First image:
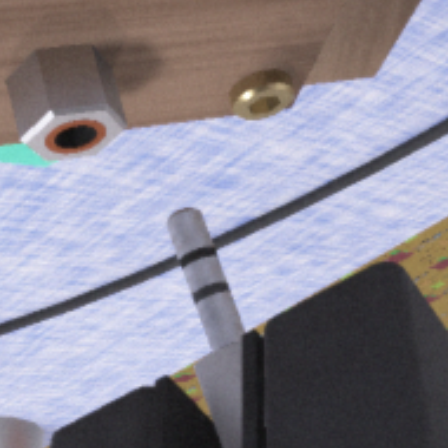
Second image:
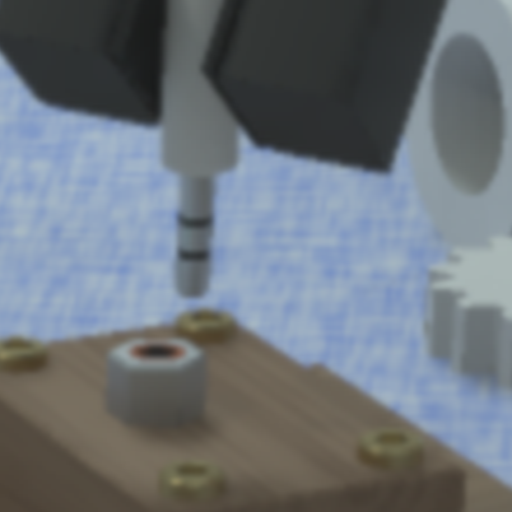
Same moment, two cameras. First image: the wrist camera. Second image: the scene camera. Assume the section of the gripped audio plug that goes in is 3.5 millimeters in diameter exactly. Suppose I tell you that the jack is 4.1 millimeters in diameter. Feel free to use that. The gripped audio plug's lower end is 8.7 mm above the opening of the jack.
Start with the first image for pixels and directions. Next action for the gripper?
Tilt the gripped audio plug's back end 5° left and 4° to the near side, pivoting on its leading end. Move the gripped audio plug 8 mm left and 3 mm to the near side. Then guide it straight in.
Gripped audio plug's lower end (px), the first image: (181, 213)
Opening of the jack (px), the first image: (75, 136)
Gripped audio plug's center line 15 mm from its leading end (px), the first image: (236, 363)
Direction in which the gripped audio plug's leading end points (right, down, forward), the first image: [-0.34, -0.94, 0.11]
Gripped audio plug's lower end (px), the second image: (191, 293)
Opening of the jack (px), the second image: (157, 352)
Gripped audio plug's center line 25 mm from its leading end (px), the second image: (205, 54)
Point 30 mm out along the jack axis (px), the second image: (169, 60)
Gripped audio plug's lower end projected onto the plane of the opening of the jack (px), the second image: (188, 377)
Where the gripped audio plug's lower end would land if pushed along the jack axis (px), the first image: (158, 129)

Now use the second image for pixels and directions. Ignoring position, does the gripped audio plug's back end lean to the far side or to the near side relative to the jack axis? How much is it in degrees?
Near side, 6°

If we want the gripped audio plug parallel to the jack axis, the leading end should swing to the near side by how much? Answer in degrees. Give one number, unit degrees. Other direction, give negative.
6
